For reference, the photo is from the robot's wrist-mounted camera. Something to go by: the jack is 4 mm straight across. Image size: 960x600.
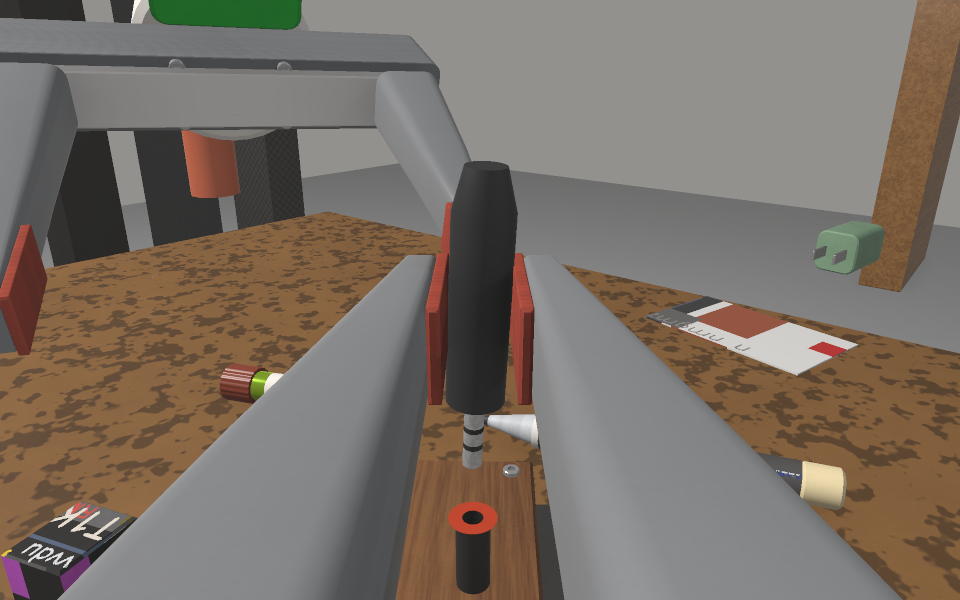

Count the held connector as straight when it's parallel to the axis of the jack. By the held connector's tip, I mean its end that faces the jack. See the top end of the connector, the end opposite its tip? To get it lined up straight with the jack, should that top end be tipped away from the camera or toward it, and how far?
Away from the camera, 3 degrees.
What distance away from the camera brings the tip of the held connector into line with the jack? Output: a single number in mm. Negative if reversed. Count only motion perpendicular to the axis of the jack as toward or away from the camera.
0.0
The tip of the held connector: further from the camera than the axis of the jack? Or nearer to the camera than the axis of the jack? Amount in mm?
0.0 mm
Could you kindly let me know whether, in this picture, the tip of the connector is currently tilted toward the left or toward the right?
The tip is tilted toward the left.
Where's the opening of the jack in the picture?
[472, 517]
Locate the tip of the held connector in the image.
[471, 465]
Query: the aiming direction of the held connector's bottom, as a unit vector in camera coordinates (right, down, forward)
[-0.04, 0.92, 0.40]
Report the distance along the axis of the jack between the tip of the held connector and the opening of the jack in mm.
11.5 mm
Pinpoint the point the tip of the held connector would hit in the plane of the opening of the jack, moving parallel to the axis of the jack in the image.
[472, 517]
